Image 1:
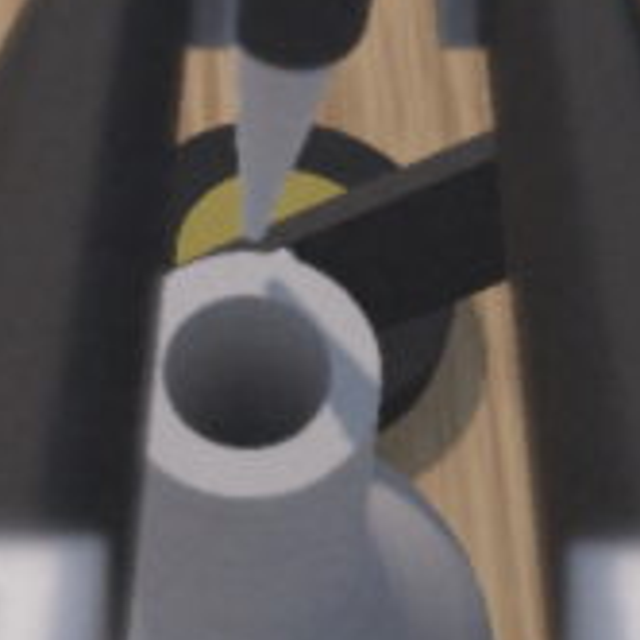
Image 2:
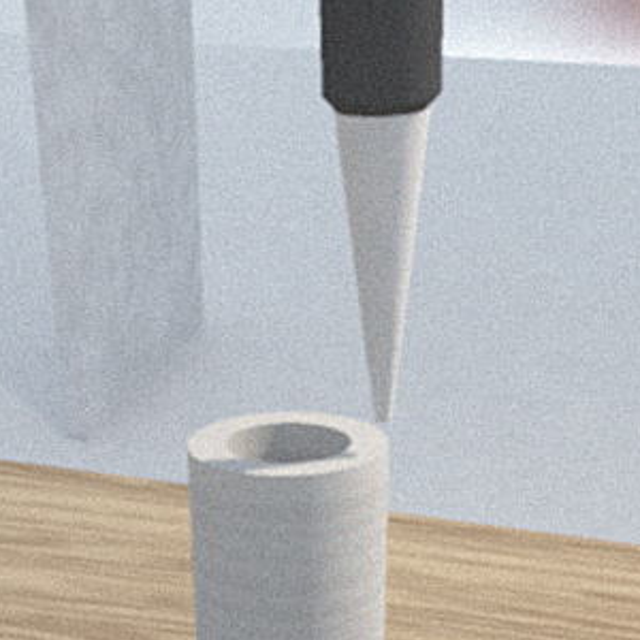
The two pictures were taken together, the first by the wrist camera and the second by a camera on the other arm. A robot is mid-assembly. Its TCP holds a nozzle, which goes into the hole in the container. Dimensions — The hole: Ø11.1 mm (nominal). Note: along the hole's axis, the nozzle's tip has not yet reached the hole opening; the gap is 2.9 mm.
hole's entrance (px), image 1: [247, 370]
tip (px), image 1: [252, 231]
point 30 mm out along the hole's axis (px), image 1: [252, 116]
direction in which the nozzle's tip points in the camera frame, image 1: [-0.09, 0.65, 0.76]
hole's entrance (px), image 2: [287, 441]
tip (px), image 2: [382, 418]
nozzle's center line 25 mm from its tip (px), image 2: [381, 101]
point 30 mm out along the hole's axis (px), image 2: [283, 65]
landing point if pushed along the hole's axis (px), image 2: [382, 452]
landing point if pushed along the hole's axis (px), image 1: [252, 253]
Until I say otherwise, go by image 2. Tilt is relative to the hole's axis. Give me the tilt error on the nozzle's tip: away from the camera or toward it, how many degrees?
Away from the camera, 4°
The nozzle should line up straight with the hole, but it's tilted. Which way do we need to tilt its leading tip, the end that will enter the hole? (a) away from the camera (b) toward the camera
b
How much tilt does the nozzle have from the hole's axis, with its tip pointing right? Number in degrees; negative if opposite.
2
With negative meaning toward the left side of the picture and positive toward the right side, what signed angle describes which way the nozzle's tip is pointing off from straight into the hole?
+2°
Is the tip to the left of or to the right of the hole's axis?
right
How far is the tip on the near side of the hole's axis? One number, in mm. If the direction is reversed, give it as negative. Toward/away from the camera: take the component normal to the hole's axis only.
3
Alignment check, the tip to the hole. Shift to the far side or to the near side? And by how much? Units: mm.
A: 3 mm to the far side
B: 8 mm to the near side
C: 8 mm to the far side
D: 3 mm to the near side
A
